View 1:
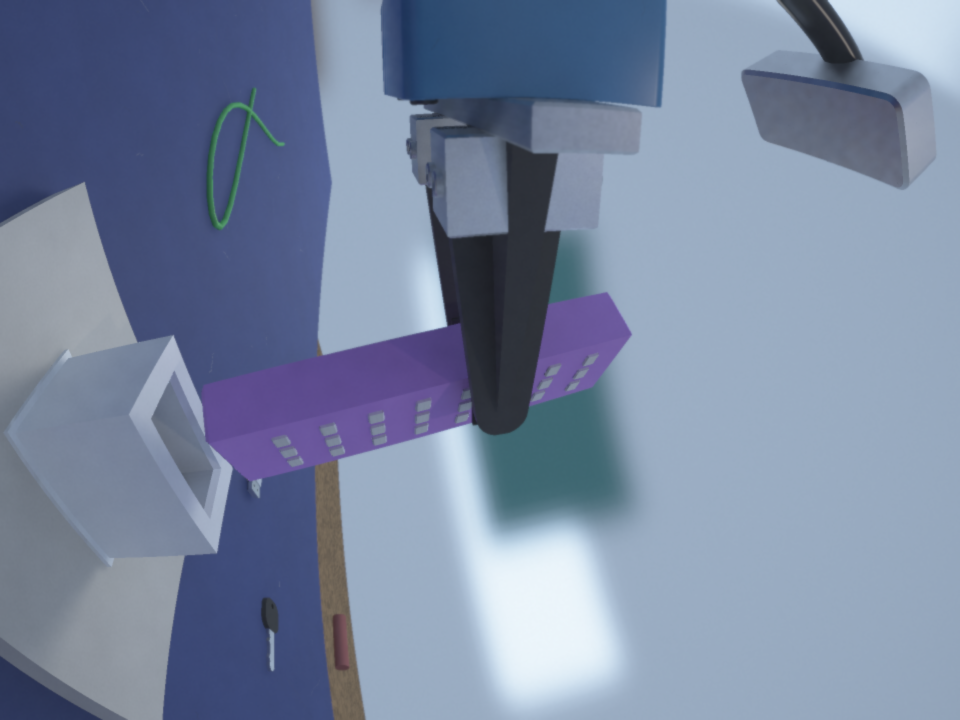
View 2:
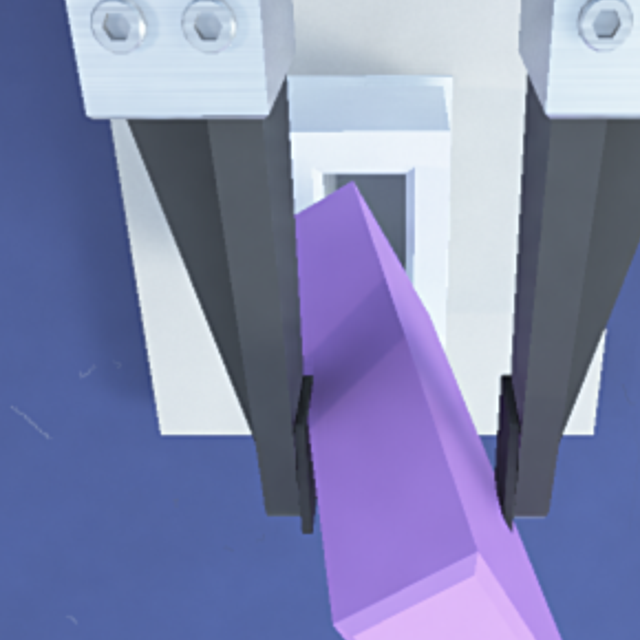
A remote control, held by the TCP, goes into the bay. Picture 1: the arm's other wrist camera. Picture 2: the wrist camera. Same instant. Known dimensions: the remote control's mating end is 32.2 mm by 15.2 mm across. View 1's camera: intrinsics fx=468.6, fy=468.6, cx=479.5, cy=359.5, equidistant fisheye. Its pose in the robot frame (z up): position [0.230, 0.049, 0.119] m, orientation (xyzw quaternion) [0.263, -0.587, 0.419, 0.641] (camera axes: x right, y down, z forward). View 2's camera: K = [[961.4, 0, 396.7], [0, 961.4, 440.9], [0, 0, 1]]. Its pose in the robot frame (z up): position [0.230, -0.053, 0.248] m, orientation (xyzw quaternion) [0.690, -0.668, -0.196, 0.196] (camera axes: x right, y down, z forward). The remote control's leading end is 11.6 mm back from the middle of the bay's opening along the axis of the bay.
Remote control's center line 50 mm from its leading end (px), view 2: [393, 390]
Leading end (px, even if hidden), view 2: [358, 267]
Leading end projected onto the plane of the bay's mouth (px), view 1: [186, 443]
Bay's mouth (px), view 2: [365, 256]
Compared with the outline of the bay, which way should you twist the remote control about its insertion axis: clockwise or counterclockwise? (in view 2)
Twist it clockwise.
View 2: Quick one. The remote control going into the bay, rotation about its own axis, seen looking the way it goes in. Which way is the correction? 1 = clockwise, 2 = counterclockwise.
1
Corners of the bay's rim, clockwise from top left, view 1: [174, 379], [218, 468], [208, 510], [155, 419]
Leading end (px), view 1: [223, 438]
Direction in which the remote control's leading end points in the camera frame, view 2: [-0.14, -0.53, 0.84]
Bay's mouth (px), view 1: [190, 447]
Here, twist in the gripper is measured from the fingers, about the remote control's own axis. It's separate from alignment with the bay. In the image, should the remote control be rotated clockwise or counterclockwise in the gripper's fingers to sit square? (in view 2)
clockwise
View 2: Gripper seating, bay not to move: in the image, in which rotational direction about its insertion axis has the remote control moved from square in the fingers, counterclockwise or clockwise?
Counterclockwise
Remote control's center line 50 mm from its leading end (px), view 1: [402, 393]
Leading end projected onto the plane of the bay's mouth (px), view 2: [361, 246]
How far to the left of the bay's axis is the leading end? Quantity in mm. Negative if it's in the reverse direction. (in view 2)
+1
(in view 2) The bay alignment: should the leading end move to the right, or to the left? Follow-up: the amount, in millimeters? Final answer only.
Right, 1 mm
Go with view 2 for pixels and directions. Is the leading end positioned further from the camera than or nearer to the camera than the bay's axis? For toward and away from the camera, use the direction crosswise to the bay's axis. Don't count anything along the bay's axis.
Nearer
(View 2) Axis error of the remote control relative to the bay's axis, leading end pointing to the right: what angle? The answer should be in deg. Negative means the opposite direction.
-8.5
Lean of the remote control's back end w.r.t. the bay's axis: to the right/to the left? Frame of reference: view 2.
Right
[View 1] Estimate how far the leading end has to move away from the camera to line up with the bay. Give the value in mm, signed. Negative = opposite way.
+2
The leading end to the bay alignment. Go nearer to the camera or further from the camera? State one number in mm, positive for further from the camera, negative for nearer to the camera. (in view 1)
+2
